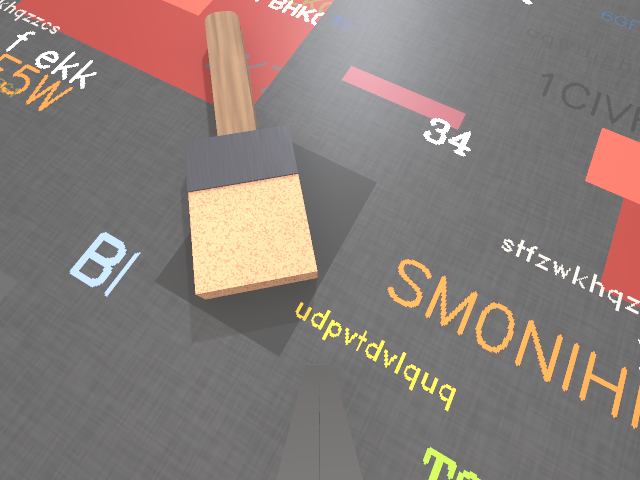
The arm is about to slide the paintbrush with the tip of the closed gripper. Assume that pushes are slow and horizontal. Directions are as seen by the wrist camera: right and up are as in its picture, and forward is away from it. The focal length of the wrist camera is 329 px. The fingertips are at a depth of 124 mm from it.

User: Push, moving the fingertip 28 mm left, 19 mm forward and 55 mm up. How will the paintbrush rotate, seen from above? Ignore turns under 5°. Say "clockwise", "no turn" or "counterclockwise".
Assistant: no turn

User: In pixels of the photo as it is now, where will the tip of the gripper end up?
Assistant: (254, 224)

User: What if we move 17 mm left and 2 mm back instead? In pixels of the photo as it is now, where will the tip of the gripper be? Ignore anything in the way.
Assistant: (274, 370)

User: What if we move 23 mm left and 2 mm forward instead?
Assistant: (259, 366)
